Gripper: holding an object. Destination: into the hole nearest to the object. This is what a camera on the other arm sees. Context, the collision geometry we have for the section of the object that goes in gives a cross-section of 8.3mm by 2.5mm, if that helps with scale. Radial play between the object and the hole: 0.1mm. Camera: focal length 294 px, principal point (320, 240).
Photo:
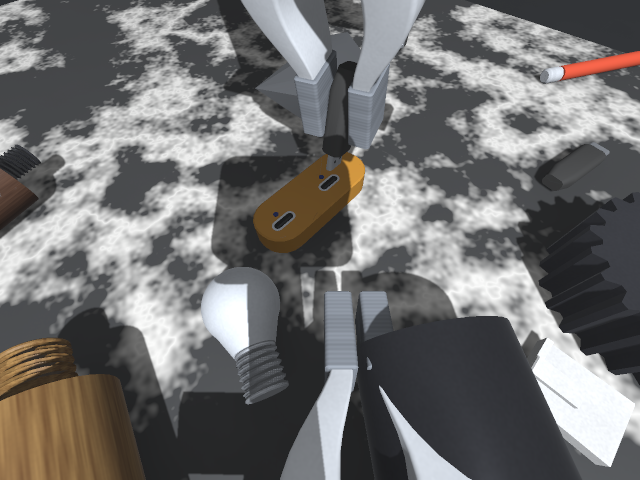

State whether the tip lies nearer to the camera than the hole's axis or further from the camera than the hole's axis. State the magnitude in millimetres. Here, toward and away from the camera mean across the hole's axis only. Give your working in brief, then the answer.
Tip at (333, 165), hole at (329, 182)
Gap along the axis ≈ 7.2 mm
Pushed straight in, it lands at (333, 179)
Its miss has a component of 3.5 px further from the camera
Scale that way ≈ 1.91 px/mm
Offset = 3.5 / 1.91 = 1.8 mm
Answer: further, 1.8 mm

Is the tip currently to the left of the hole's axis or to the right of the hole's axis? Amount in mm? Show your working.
Tip at (333, 165), hole at (329, 182)
Gap along the axis ≈ 7.2 mm
Pushed straight in, it lands at (333, 179)
Its miss has a component of 4.0 px to the right
Scale that way ≈ 2.53 px/mm
Offset = 4.0 / 2.53 = 1.6 mm
Answer: right, 1.6 mm

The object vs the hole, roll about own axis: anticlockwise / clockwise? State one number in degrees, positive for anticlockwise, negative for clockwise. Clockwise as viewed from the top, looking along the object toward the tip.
8

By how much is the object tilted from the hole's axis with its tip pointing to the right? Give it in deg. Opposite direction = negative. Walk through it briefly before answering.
Tip at (333, 165)
30 mm back along its center line: (348, 81)
If it were straight, that would be at (335, 89)
The difference has a component of 13.3 px to the right
At about 3.42 px/mm, that's 13.3 / 3.42 = 3.9 mm
Its top leans asin(3.9 / 30) = 7° that way, so its tip points to the left
Answer: -7

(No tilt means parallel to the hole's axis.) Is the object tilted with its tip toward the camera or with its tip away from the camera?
It's tilted 10° with its tip toward the camera.

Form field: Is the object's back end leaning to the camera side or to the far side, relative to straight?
The back end leans 10° to the far side.

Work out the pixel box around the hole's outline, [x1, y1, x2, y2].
[320, 175, 337, 189]

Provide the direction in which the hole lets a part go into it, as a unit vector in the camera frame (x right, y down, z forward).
[0.02, 0.51, 0.86]

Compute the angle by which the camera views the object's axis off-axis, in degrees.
56 degrees
